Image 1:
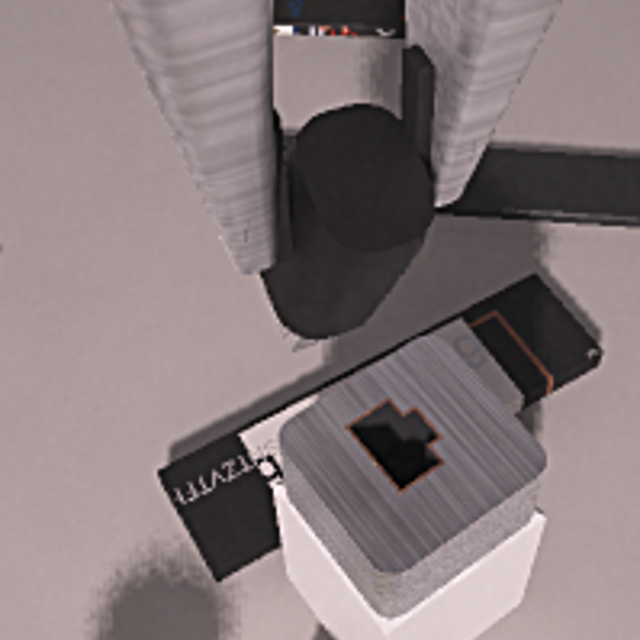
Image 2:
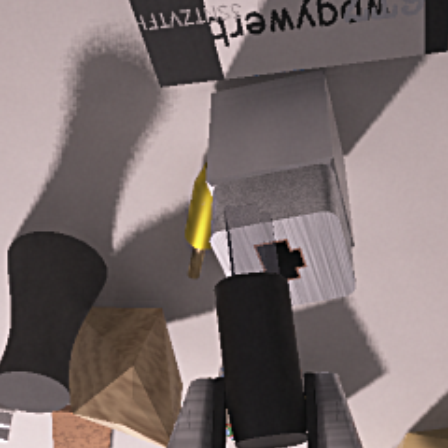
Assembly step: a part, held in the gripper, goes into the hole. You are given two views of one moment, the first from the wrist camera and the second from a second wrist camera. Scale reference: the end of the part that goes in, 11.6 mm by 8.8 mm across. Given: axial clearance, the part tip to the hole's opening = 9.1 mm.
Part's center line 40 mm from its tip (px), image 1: (355, 196)
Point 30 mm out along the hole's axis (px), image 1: (398, 322)
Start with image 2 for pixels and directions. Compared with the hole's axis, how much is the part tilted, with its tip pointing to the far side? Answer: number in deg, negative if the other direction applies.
-20
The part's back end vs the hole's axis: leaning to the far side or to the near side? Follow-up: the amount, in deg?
Far side, 20°
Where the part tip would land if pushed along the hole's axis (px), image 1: (299, 344)
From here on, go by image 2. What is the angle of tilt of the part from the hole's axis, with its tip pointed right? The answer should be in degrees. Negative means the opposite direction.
-6
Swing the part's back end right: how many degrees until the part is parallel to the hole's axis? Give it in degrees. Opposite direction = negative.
-6
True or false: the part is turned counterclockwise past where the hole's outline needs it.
False
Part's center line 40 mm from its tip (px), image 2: (268, 415)
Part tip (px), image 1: (296, 308)
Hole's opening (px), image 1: (394, 444)
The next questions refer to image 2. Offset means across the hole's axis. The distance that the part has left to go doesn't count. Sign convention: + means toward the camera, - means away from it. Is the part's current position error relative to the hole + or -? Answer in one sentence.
The error is +.
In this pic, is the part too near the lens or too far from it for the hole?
Too near
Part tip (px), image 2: (243, 219)
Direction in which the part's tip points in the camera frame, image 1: [-0.23, 0.29, 0.93]
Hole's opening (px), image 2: (278, 262)
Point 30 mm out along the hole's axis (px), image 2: (280, 365)
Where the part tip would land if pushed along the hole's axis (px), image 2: (244, 189)
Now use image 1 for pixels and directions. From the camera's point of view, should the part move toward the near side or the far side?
Toward the near side.
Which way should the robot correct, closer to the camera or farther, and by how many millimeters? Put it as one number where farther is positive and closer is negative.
-17.2 mm
